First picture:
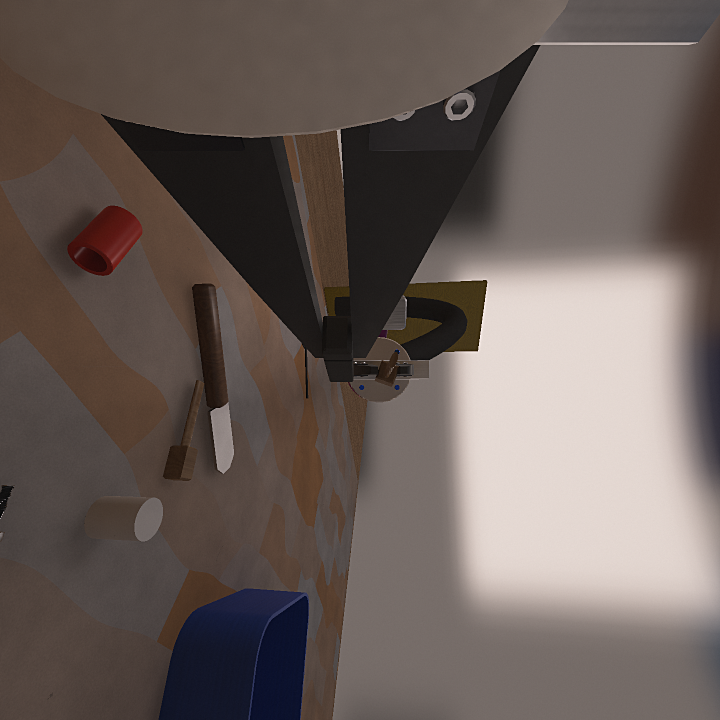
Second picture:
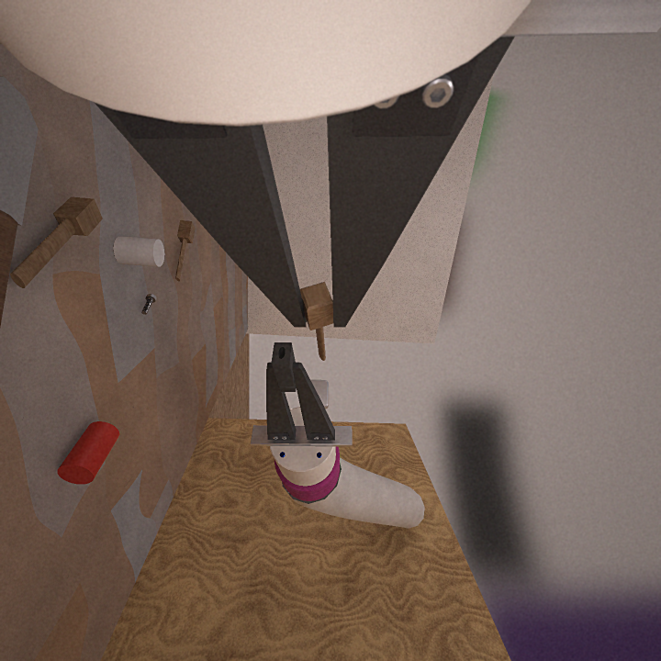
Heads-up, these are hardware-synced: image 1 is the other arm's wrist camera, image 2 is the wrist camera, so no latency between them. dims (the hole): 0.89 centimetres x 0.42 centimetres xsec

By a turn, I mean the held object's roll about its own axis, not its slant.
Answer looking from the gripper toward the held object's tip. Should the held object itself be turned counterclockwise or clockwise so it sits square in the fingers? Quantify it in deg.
Clockwise, 20 degrees
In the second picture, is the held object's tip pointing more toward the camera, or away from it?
Away
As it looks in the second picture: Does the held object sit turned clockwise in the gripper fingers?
No
